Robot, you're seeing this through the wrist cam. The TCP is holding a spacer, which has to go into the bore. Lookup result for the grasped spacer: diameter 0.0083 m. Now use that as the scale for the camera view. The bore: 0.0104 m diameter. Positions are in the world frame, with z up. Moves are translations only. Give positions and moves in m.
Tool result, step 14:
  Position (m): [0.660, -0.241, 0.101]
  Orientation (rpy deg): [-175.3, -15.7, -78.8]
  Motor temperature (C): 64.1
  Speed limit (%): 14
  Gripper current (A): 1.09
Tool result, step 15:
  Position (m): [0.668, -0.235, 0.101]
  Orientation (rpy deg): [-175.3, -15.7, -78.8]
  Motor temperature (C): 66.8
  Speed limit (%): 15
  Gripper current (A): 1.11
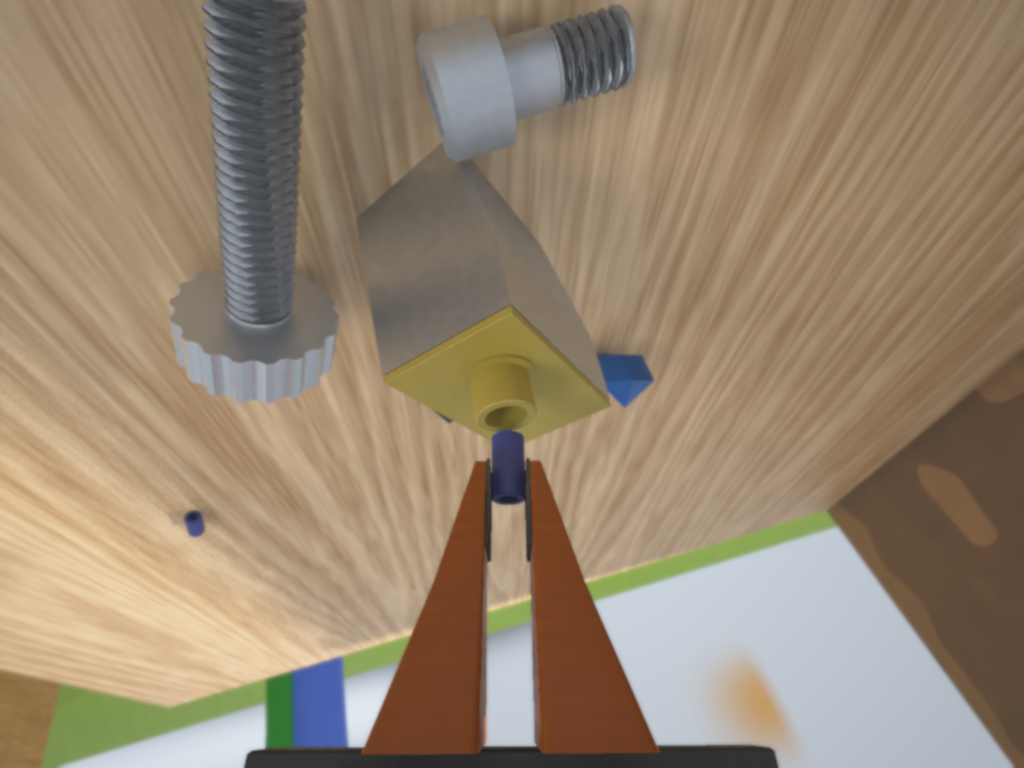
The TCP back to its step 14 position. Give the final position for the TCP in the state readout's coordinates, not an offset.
[0.660, -0.241, 0.101]

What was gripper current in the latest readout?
1.11 A

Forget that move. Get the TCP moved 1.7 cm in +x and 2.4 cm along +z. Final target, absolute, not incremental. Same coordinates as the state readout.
[0.685, -0.235, 0.125]
